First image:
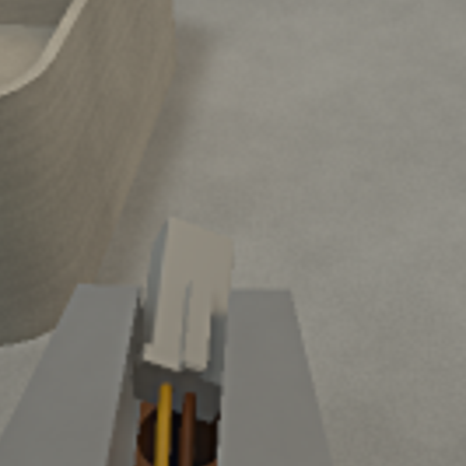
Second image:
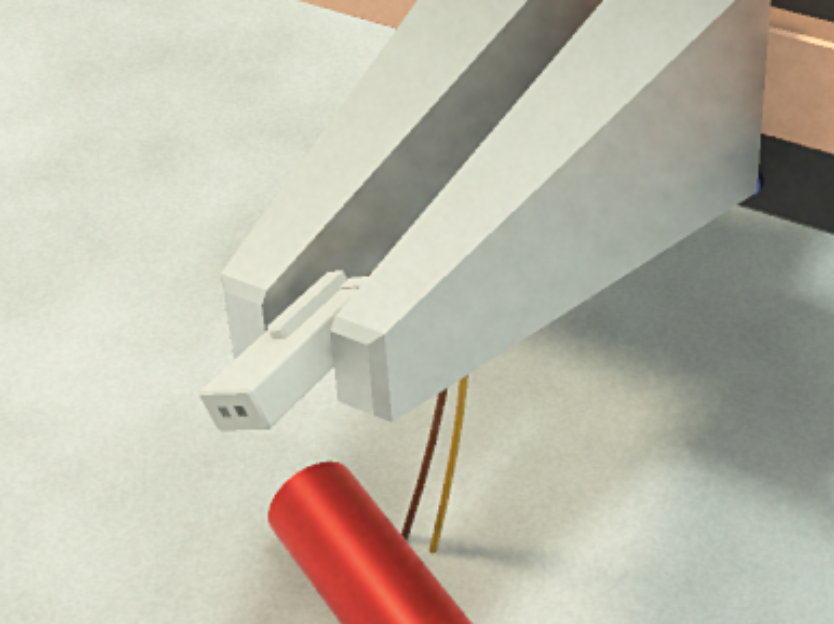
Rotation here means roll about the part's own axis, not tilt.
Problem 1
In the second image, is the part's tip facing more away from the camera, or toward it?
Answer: Toward
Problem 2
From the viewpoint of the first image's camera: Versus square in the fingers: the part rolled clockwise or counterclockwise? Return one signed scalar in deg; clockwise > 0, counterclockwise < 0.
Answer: 25
